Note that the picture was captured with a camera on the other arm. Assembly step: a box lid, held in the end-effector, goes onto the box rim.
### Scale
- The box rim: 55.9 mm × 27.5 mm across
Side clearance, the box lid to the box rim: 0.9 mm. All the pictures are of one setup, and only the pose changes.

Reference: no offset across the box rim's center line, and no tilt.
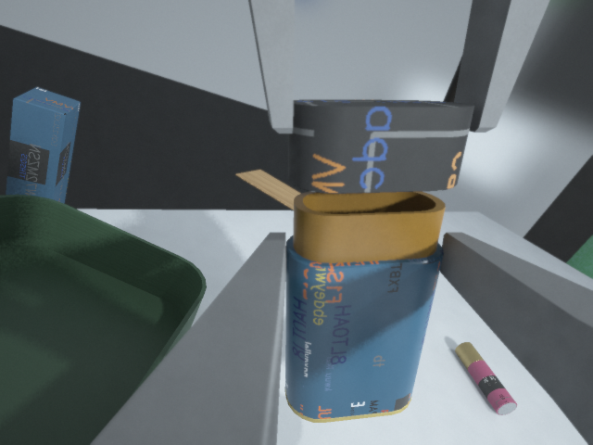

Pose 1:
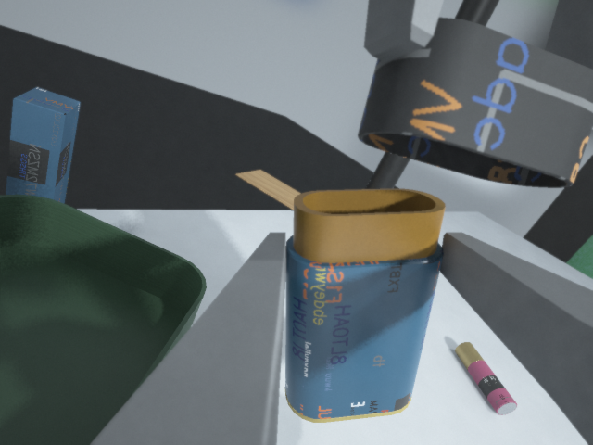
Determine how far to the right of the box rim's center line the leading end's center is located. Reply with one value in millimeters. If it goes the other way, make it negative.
25.8

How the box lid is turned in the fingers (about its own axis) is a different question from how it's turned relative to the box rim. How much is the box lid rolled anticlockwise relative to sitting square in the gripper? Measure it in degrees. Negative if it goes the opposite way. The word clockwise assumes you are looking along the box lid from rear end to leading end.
-14

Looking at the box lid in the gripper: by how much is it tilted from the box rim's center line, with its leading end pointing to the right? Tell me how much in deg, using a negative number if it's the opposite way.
-6

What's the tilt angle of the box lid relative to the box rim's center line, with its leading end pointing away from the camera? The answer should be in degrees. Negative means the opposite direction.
-21

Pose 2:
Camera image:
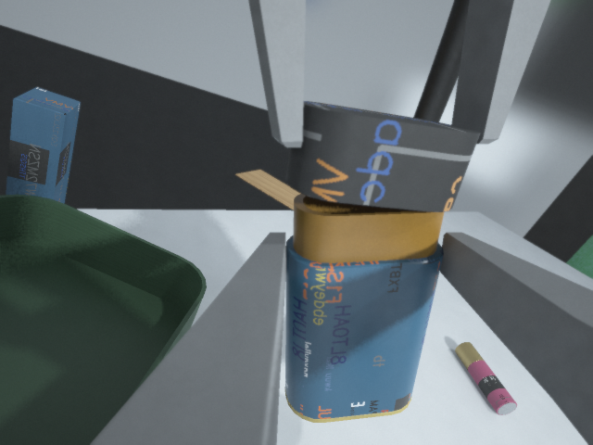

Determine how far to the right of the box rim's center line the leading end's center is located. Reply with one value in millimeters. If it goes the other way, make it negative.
-0.3

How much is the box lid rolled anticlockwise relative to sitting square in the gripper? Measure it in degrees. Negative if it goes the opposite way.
-4

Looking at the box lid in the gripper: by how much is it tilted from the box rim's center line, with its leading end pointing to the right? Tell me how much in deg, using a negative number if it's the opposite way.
-8

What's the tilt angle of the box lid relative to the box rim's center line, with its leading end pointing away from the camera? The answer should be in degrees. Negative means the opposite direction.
-2

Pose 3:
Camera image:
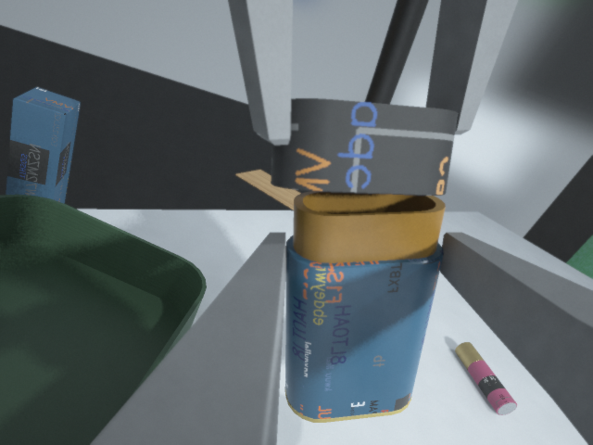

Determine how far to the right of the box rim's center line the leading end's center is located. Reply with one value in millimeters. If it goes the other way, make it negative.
-4.5

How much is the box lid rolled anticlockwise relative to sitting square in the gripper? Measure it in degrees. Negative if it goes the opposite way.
-12

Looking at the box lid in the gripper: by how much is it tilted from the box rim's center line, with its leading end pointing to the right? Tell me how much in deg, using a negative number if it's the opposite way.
0

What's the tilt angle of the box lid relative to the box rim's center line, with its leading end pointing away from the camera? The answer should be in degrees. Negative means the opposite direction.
-12

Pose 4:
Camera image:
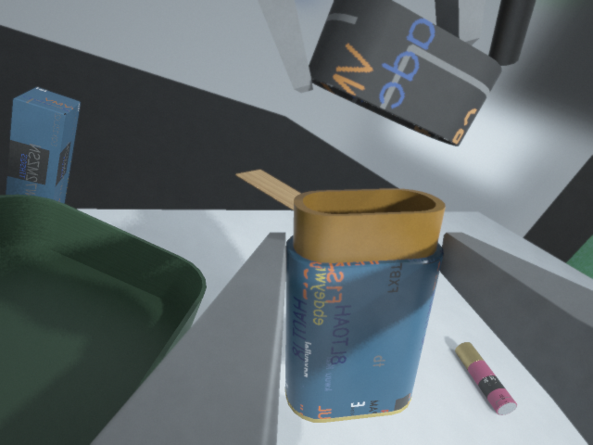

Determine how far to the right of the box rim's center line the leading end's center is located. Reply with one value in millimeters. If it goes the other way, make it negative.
1.2

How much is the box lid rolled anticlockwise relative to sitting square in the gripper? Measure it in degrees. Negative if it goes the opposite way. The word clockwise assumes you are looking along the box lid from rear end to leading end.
9

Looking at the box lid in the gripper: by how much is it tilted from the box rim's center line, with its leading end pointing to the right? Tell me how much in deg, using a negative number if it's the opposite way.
-20

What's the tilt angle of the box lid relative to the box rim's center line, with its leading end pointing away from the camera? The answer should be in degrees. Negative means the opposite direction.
-9

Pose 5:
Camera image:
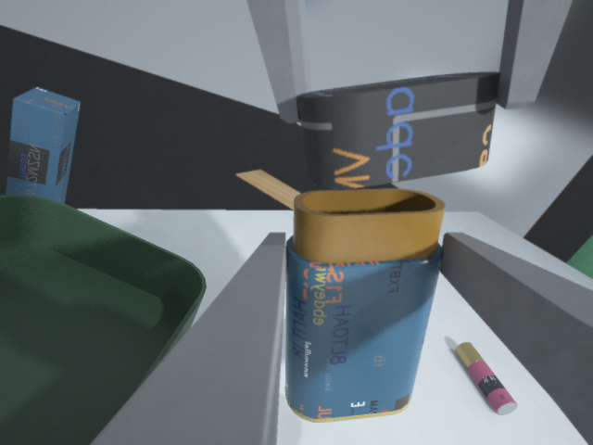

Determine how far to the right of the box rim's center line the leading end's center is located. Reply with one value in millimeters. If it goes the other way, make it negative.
7.2

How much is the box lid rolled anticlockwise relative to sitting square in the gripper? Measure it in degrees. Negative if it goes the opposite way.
28

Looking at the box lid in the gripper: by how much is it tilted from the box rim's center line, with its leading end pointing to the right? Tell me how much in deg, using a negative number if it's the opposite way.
7

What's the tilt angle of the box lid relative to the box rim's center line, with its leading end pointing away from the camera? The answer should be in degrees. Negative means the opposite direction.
3

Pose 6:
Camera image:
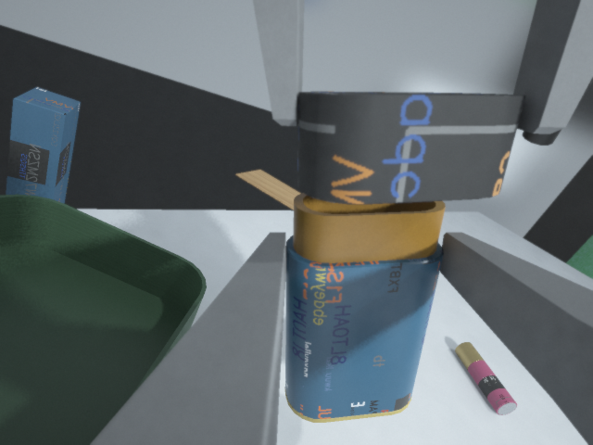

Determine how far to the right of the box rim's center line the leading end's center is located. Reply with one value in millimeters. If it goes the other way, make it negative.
8.3

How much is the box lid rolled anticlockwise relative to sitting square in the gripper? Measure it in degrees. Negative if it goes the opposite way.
16

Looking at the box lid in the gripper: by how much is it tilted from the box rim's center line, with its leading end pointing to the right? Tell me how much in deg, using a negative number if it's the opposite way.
0

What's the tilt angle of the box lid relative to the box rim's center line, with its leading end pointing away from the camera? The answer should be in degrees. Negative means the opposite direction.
-1

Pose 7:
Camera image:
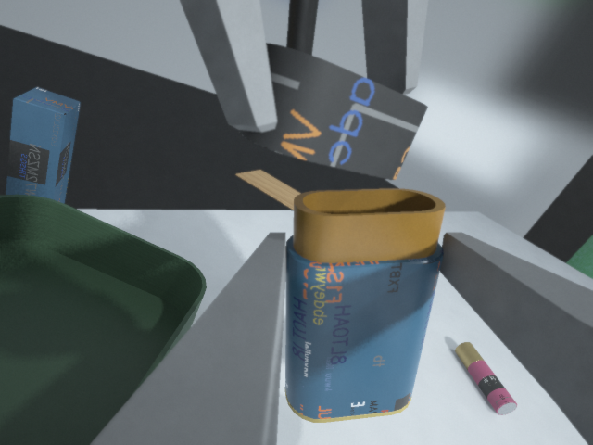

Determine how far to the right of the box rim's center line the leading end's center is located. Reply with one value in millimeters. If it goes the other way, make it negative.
-17.5

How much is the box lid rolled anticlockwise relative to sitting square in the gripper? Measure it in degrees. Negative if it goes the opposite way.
-11

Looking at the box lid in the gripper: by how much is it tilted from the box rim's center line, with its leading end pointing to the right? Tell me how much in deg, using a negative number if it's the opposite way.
-17

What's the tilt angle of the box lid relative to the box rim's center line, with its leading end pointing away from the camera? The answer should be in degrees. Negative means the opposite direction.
-5
